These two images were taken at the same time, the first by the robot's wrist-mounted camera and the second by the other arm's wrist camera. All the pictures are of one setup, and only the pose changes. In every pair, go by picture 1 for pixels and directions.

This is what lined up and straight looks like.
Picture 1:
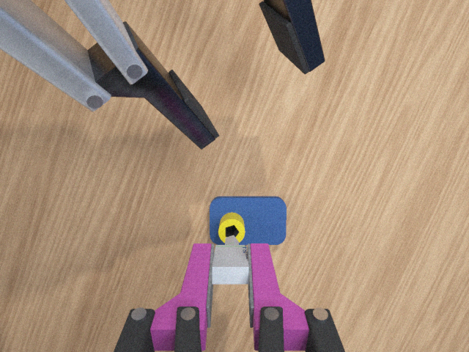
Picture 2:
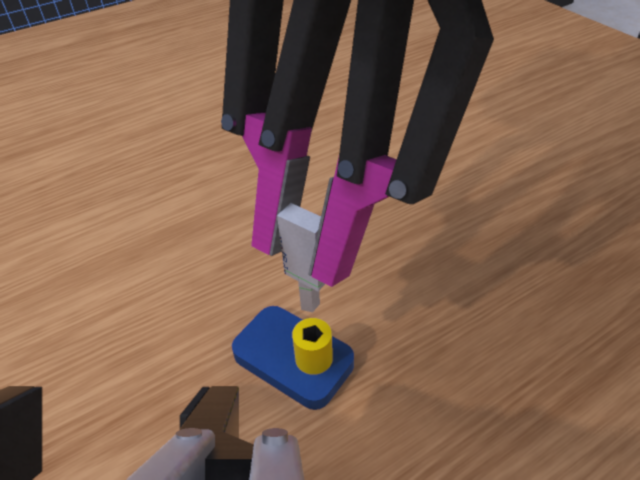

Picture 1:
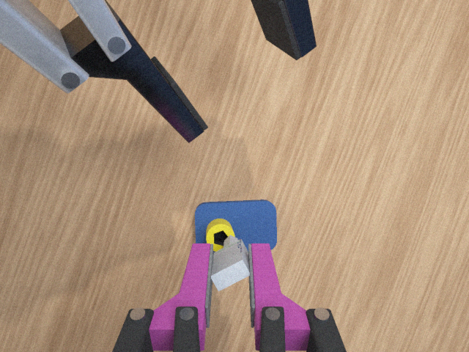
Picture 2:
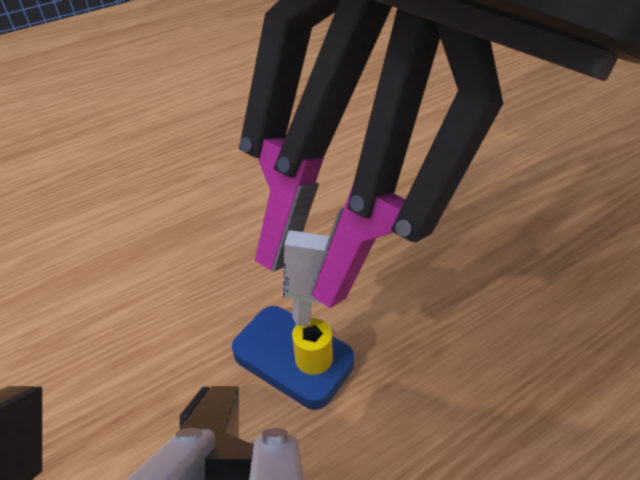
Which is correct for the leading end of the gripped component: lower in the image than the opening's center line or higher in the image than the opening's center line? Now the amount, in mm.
1 mm lower

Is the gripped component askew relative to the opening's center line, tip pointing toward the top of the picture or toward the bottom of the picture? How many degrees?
4° up

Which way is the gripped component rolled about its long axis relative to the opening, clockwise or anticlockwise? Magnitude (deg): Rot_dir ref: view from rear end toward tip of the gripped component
26° anticlockwise

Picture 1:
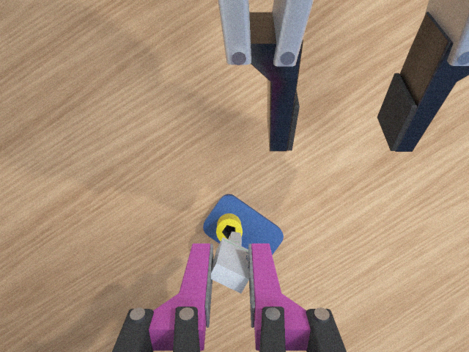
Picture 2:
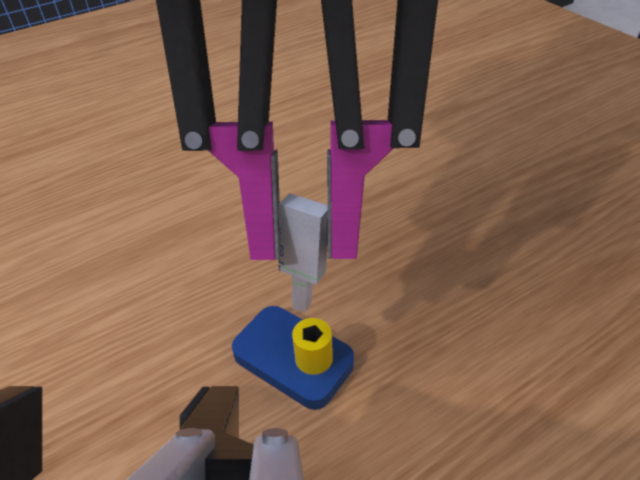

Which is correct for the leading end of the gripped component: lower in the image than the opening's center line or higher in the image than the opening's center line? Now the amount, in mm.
2 mm higher

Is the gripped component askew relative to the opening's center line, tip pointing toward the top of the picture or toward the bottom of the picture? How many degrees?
7° up

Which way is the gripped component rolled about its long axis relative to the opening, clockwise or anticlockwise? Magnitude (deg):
9° anticlockwise

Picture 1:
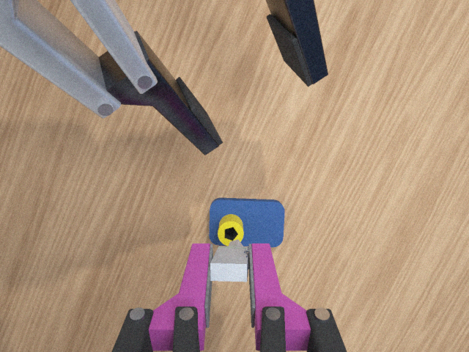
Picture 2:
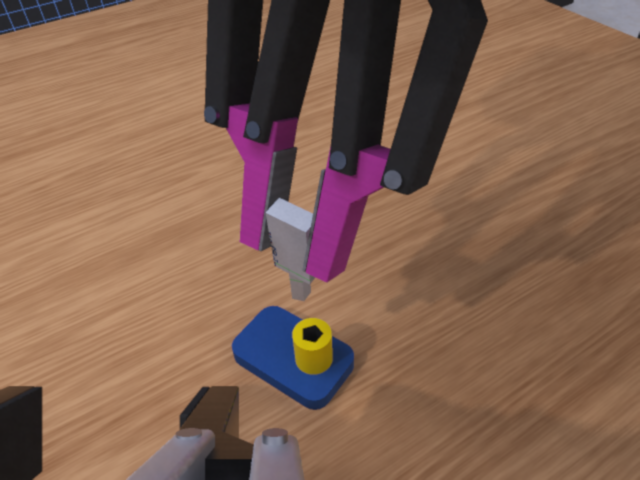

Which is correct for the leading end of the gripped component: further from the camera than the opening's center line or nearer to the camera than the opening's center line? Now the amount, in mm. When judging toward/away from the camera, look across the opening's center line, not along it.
1 mm nearer

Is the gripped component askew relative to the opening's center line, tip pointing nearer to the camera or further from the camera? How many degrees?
6° further

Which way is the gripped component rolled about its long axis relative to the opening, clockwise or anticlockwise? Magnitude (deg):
2° anticlockwise

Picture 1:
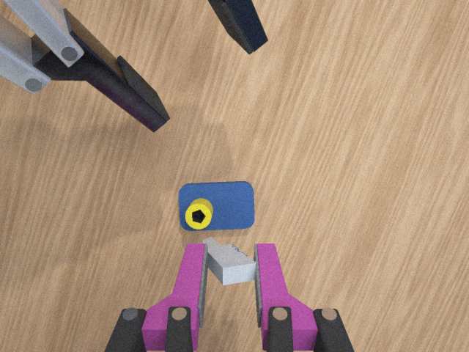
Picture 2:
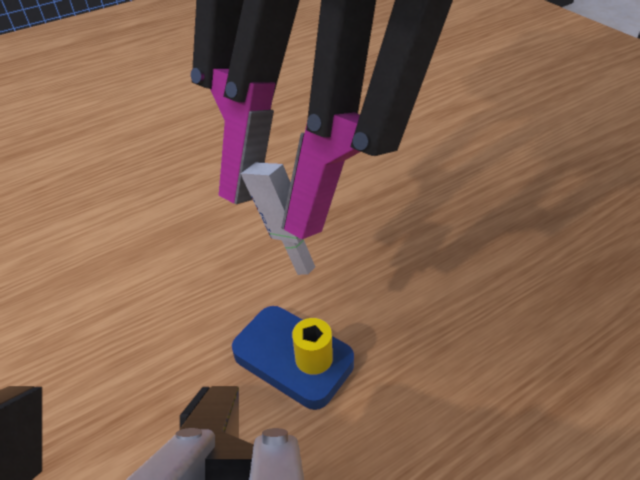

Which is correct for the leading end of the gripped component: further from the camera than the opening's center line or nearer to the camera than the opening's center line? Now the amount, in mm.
5 mm further

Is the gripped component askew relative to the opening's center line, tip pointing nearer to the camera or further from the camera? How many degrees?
8° further

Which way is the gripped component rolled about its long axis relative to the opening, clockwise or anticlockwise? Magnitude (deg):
2° clockwise

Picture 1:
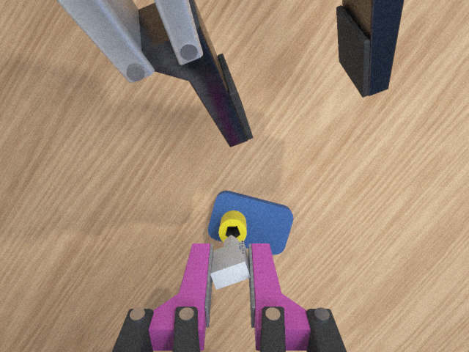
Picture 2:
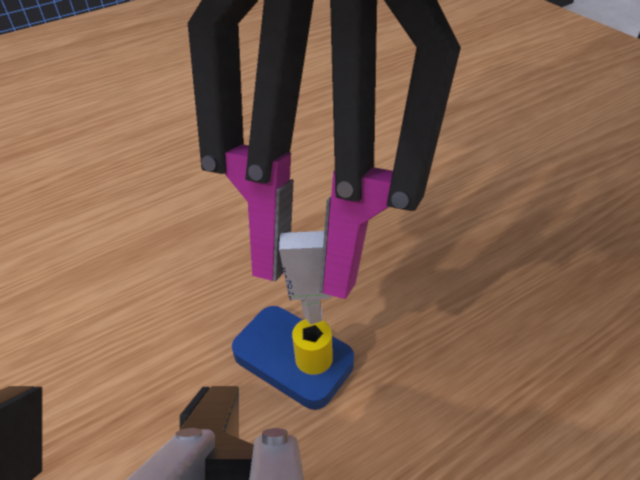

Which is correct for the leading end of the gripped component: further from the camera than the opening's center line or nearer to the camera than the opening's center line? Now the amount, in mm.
2 mm further

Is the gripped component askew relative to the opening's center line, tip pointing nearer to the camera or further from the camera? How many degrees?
4° further
